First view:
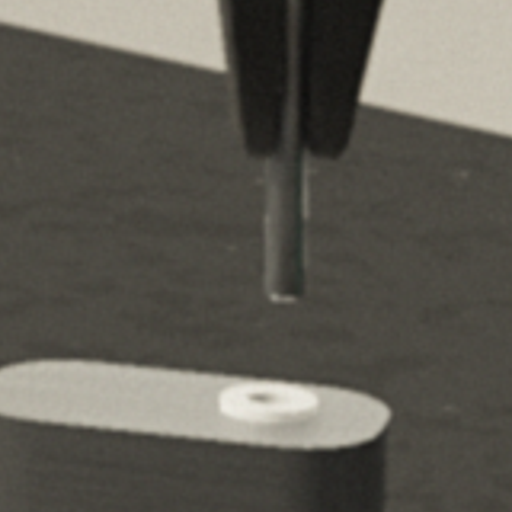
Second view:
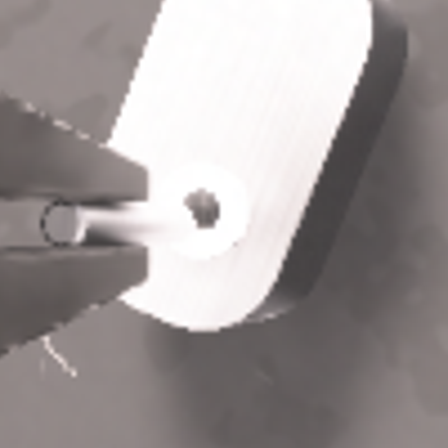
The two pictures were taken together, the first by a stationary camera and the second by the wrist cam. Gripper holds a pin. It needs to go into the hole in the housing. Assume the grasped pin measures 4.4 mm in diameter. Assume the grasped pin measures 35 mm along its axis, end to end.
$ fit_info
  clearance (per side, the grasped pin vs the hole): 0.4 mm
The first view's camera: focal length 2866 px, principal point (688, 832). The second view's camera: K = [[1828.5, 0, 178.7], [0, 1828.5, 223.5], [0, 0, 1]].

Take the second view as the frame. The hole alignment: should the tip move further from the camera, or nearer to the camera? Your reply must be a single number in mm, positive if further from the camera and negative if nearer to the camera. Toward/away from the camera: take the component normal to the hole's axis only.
1
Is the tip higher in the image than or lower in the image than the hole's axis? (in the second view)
lower
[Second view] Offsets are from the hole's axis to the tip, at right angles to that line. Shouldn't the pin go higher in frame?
Yes
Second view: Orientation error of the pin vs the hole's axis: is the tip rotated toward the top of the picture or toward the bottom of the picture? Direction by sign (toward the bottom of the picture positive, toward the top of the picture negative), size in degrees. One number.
0
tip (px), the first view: (284, 296)
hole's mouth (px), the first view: (268, 398)
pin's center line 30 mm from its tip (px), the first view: (292, 23)
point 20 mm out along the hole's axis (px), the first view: (273, 223)
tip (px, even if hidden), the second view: (176, 223)
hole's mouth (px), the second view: (200, 210)
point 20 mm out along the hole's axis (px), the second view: (147, 209)
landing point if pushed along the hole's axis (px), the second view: (205, 223)
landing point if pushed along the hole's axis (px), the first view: (281, 396)
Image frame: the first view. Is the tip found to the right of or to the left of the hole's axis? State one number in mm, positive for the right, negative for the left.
1
